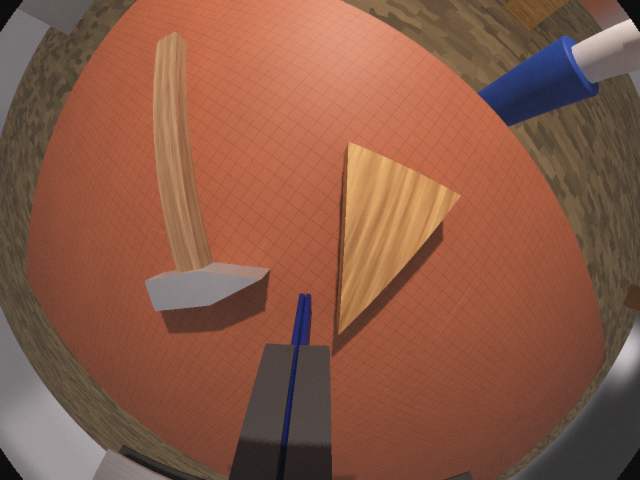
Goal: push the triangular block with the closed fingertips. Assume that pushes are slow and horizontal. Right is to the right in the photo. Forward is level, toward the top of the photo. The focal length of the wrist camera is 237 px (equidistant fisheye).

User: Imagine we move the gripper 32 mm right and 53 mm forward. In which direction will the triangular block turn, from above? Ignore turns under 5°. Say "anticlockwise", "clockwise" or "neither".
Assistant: neither

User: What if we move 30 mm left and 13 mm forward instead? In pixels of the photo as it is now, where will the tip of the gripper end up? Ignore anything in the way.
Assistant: [260, 285]
